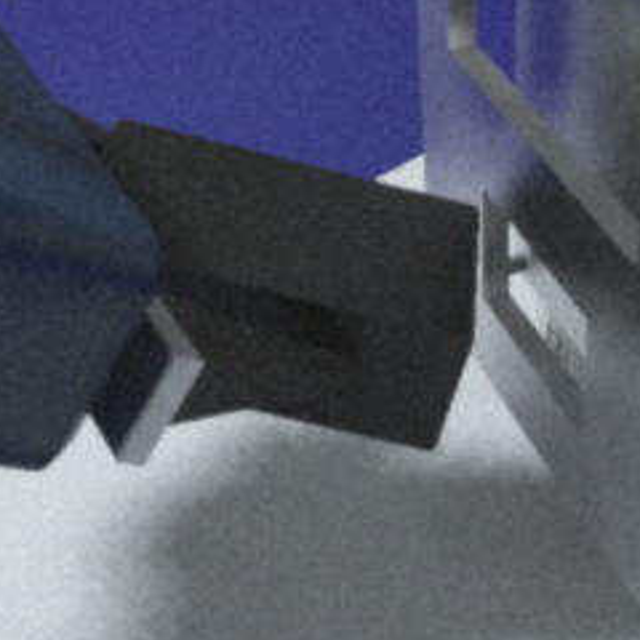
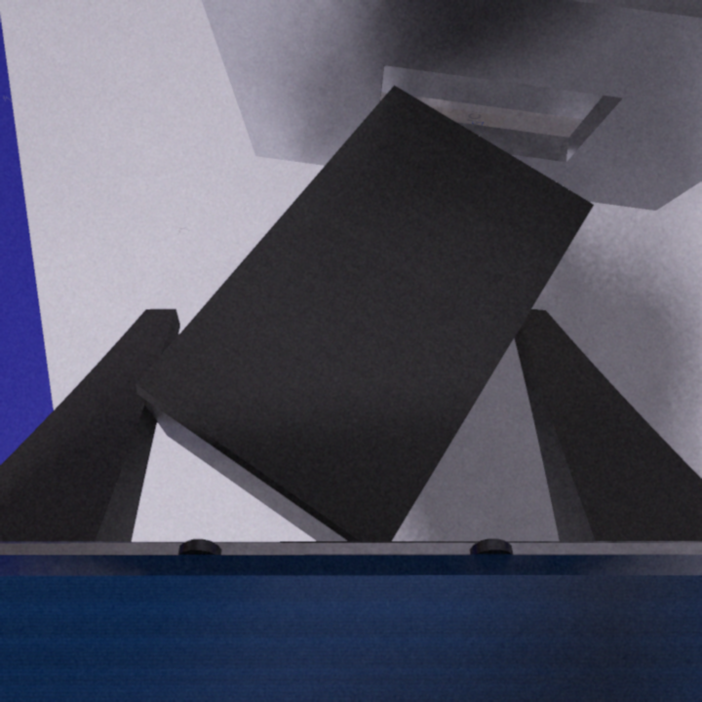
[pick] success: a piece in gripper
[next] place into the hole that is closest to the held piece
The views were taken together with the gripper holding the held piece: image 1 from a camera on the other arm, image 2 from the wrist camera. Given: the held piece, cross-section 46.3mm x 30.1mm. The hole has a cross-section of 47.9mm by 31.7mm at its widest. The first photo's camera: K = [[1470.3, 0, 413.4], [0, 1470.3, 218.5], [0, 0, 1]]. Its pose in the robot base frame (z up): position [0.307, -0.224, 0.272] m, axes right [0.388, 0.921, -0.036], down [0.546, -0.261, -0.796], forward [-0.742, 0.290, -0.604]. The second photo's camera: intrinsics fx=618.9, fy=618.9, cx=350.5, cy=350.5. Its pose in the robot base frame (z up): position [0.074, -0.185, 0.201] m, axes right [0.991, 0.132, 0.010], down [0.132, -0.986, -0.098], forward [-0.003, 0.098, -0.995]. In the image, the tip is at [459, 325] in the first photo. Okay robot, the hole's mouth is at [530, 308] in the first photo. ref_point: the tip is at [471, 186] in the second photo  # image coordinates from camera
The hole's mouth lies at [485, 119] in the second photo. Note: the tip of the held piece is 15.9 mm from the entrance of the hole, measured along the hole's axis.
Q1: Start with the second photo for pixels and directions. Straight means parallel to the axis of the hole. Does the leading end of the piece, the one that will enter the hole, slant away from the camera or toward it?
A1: away
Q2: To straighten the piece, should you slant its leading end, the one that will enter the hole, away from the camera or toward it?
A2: toward
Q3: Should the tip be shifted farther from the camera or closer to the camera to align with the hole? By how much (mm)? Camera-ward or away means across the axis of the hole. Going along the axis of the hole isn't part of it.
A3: 0.4 mm farther
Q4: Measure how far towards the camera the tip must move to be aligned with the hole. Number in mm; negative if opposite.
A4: -0.4
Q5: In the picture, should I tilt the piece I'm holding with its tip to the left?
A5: Yes
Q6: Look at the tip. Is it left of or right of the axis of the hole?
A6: Left
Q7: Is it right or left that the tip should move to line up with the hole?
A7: Right
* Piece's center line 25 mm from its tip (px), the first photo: [342, 297]
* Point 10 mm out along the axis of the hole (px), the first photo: [487, 322]
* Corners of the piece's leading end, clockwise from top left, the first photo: [480, 212], [474, 341], [436, 446], [446, 312]
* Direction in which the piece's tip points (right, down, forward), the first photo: [0.97, 0.24, 0.09]
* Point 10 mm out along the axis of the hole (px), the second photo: [480, 162]
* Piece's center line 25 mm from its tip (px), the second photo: [414, 266]
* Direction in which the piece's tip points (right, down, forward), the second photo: [0.55, -0.76, 0.36]
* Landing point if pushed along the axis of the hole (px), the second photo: [480, 118]
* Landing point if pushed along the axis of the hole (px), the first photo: [527, 304]
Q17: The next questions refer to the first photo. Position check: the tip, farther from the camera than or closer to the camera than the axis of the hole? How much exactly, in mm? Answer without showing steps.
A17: 0.8 mm farther
